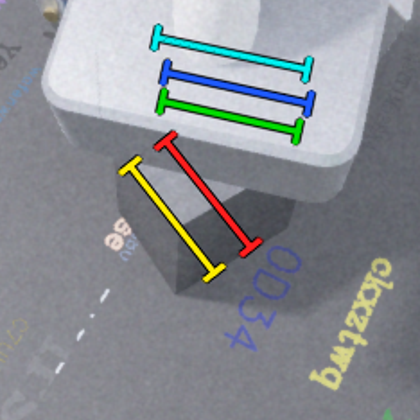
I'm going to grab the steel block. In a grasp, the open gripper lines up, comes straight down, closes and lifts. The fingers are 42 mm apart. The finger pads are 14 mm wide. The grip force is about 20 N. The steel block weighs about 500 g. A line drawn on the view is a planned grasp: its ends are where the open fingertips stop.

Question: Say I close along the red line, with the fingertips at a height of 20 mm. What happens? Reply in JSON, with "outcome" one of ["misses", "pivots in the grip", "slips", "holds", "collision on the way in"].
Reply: {"outcome": "holds"}
